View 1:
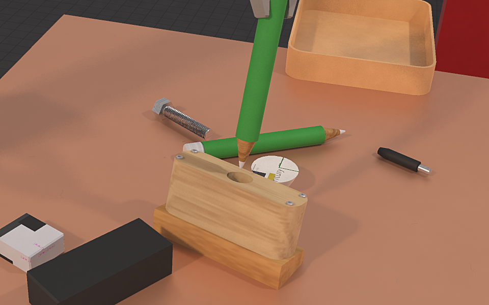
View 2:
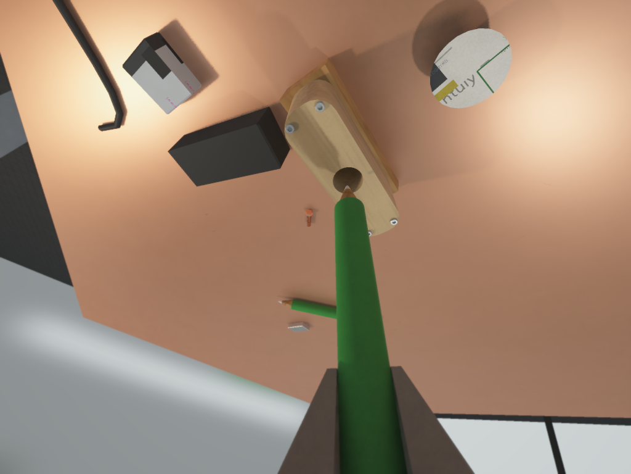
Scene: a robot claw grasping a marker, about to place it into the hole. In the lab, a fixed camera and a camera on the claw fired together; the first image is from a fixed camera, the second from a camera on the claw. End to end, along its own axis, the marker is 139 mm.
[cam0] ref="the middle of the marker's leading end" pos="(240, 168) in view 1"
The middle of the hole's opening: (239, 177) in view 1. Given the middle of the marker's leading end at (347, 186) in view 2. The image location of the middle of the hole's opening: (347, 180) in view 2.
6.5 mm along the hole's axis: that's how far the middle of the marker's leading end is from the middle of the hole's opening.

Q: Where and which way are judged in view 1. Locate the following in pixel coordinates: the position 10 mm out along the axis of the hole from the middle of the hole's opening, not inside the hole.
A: (242, 163)
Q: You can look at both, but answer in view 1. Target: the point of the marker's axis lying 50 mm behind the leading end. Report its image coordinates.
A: (255, 96)
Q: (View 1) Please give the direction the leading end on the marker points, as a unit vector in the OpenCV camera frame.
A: [-0.19, 0.92, 0.35]
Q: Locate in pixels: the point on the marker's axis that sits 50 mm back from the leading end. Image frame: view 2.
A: (352, 249)
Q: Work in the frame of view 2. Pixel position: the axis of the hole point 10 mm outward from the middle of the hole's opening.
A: (348, 190)
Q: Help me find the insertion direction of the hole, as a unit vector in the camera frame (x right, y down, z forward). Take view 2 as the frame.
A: [0.03, -0.67, 0.74]
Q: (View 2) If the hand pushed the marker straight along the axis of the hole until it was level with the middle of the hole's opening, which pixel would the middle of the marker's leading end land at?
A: (346, 180)
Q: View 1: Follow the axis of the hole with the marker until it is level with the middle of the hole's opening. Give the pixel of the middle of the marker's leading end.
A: (238, 177)
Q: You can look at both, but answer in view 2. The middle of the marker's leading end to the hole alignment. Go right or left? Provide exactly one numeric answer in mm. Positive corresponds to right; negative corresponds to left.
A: 1
